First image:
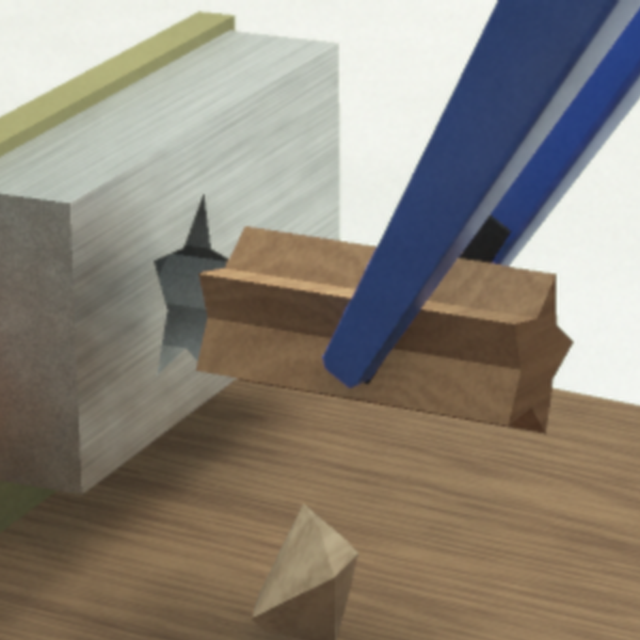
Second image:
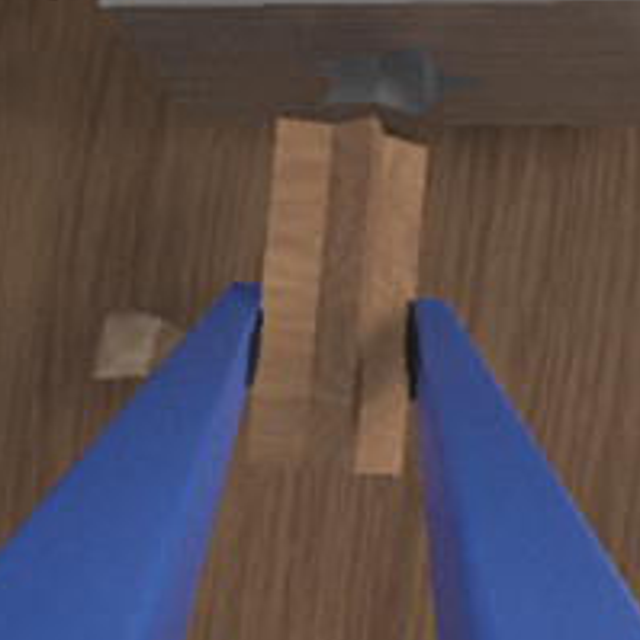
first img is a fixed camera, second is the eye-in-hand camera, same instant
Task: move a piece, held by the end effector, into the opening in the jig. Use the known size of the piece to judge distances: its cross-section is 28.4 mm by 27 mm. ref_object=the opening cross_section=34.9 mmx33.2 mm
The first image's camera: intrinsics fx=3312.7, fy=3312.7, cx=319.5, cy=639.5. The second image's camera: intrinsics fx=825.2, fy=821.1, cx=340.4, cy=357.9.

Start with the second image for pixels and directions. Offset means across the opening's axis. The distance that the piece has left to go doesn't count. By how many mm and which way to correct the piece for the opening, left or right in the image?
8.1 mm right
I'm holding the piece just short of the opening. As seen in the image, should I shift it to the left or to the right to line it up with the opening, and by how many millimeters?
To the right, 8.1 mm
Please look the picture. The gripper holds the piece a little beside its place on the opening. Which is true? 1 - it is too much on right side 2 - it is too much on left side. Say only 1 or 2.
2
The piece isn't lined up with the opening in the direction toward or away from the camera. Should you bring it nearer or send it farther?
Farther
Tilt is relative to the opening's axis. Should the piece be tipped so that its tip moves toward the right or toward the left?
Its tip should move toward the left.
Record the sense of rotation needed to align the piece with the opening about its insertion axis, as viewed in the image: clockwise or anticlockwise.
anticlockwise
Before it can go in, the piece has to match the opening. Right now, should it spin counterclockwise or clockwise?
counterclockwise
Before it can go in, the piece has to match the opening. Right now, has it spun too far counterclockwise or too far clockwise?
clockwise
